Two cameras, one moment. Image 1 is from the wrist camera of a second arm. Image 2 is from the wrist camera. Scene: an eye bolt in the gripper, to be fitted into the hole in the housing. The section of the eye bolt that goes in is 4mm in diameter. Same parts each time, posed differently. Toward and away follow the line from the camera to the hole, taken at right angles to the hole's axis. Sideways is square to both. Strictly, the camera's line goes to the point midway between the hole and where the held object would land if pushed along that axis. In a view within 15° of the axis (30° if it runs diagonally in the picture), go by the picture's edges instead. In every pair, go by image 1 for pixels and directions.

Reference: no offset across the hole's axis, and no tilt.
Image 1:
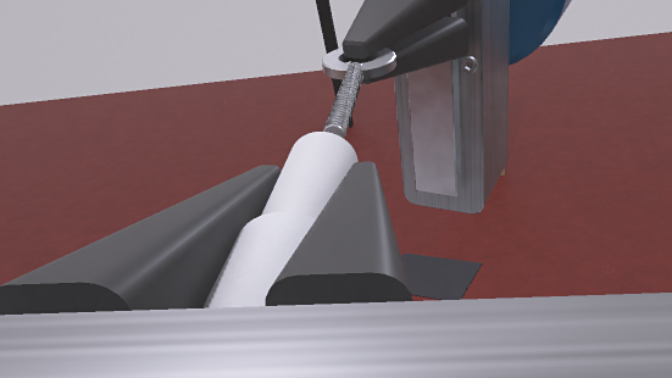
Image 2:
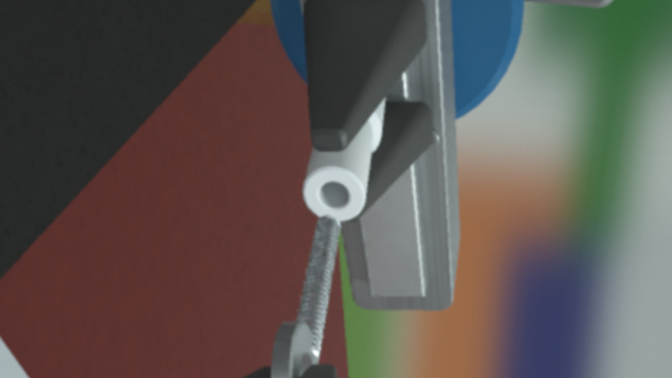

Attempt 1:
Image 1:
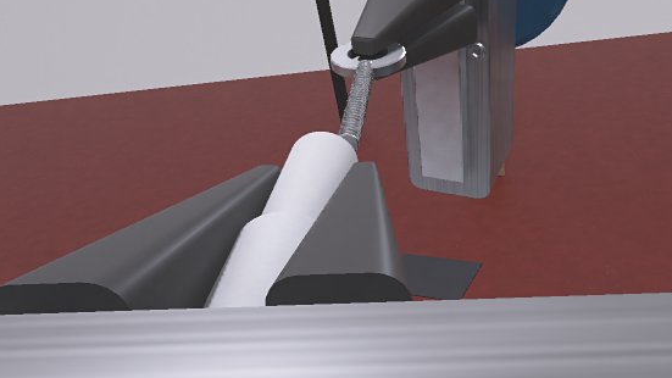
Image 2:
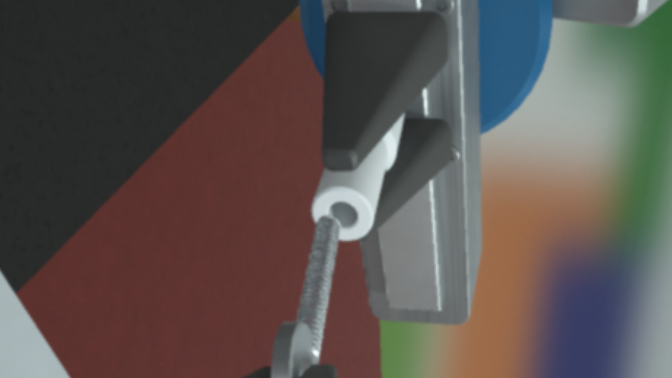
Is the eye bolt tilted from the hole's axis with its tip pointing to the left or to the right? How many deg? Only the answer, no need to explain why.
2° right

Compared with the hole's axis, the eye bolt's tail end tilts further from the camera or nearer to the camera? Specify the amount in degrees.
3° nearer
